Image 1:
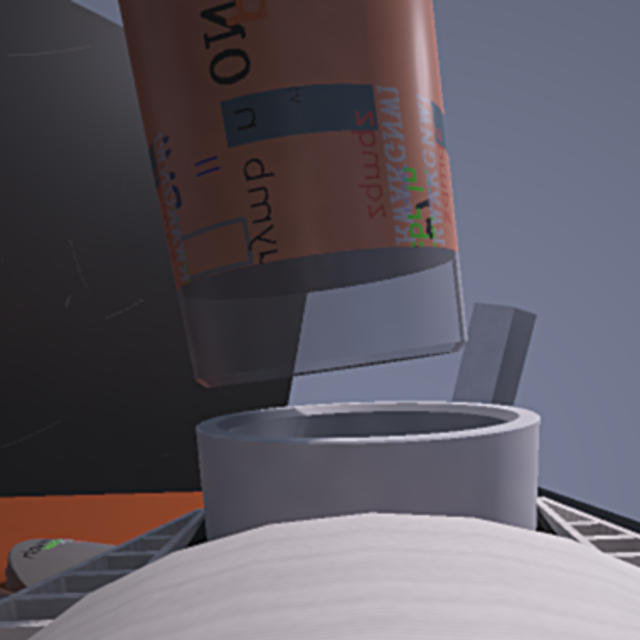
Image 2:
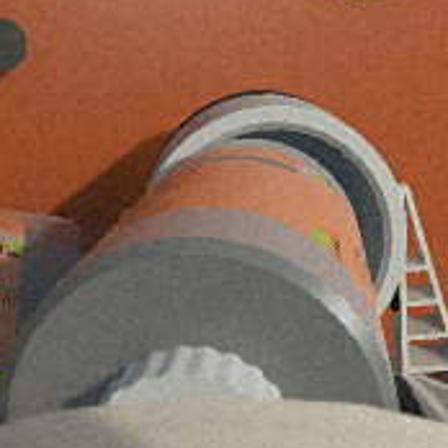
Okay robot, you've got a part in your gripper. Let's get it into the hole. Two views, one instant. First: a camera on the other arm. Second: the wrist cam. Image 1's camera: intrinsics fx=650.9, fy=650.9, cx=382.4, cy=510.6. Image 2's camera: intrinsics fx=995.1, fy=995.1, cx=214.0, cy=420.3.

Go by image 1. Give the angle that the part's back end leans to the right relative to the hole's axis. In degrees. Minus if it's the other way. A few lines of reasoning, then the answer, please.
Leading end at [333, 369]
50 mm back along its center line: [295, 123]
If it were straight, that would be at [322, 119]
The difference has a component of 26.7 px to the left
At about 4.88 px/mm, that's 26.7 / 4.88 = 5.5 mm
Its back end leans asin(5.5 / 50) = 6° that way, so its leading end points to the right
Answer: -6
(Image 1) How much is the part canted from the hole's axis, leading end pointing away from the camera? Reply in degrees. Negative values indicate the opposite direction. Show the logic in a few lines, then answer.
Leading end at [333, 369]
50 mm back along its center line: [295, 123]
If it were straight, that would be at [322, 119]
The difference has a component of 1.7 px further from the camera
At about 1.63 px/mm, that's 1.7 / 1.63 = 1.0 mm
Its back end leans asin(1.0 / 50) = 1° that way, so its leading end points nearer to the camera
Answer: -1
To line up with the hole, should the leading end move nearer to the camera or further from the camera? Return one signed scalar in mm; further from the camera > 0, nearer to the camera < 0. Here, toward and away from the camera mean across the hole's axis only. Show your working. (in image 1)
Image 1: leading end at [333, 369], hole at [368, 416]
Image 2: leading end at [247, 252], hole at [272, 246]
Let g be the gap along the axis, d the offset away from image 1's camera, and s the offset to the right in image 1
s ≈ -7.4 mm
In image 1 it looks 10.8 mm out along the axis: 0.99 g + 0.11 d = 10.8
In image 2 it looks -0.7 mm out along the axis: 0.23 g - 0.95 d + 0.23 s = -0.7
Solving: g = 10.7 mm, d = 1.5 mm
Answer: -1.5
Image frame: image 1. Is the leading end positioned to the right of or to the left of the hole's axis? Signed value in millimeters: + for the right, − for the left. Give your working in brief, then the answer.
Leading end at [333, 369], hole at [368, 416]
Gap along the axis ≈ 10.7 mm
Pushed straight in, it lands at [335, 417]
Its miss has a component of 32.5 px to the left
Scale that way ≈ 4.4 px/mm
Offset = 32.5 / 4.4 = 7.4 mm
Answer: -7.4
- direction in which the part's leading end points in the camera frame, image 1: [0.14, 0.96, 0.23]
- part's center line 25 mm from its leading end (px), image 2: [241, 274]
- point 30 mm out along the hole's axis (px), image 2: [281, 272]
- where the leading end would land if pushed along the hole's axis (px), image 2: [245, 244]
